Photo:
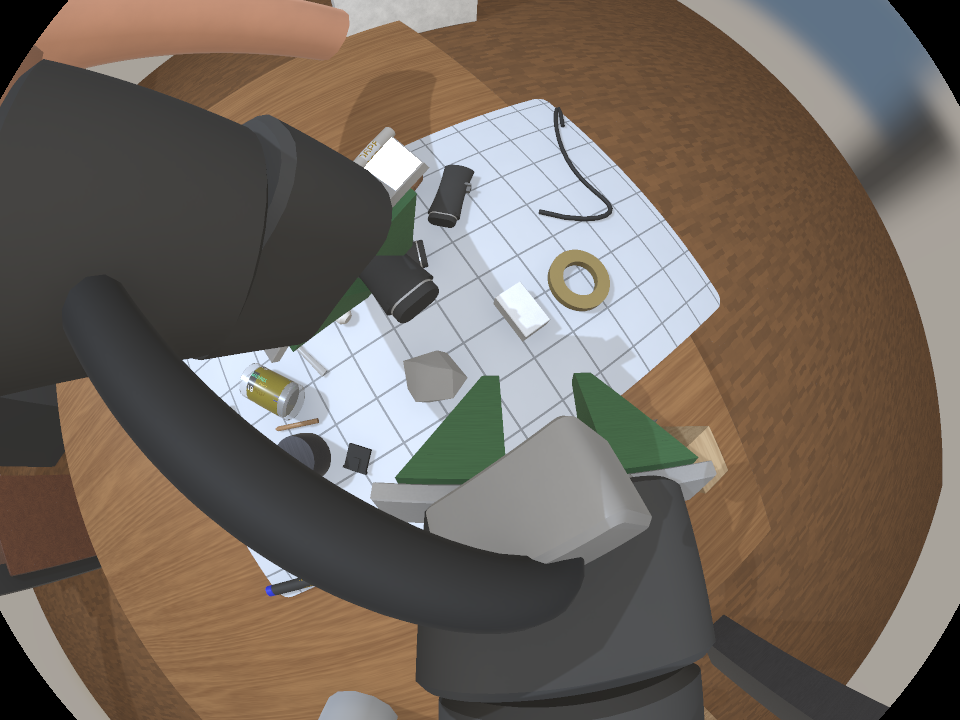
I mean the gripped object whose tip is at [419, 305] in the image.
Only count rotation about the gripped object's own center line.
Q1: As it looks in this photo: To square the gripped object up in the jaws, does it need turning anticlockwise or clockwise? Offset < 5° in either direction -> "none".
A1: Anticlockwise
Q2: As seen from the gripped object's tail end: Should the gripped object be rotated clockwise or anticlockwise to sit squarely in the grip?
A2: Clockwise
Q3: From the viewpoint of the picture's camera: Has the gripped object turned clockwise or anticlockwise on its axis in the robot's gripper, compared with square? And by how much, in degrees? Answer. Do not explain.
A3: Clockwise, 25°
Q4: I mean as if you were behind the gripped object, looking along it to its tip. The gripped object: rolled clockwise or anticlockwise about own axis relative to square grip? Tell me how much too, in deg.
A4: Anticlockwise, 25°
